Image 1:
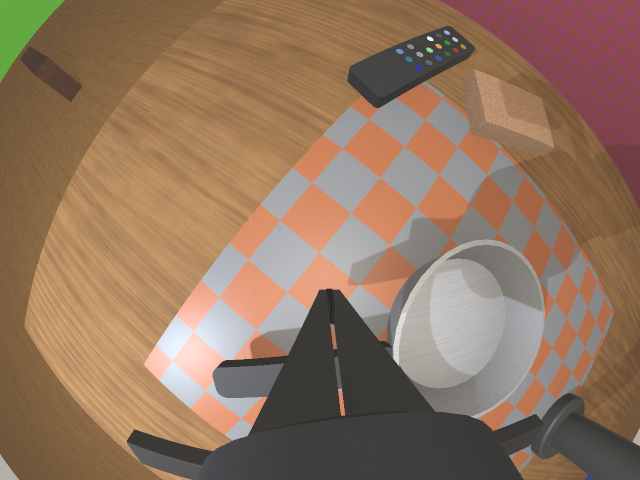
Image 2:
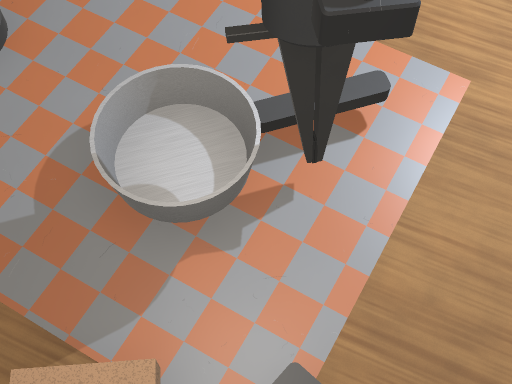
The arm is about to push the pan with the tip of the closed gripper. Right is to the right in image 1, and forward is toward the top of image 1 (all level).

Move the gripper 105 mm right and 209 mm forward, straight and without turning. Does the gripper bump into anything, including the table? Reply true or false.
false

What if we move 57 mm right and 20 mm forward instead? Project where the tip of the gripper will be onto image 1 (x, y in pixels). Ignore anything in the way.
[416, 264]

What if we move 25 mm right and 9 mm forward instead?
[368, 283]

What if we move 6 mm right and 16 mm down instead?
[336, 295]
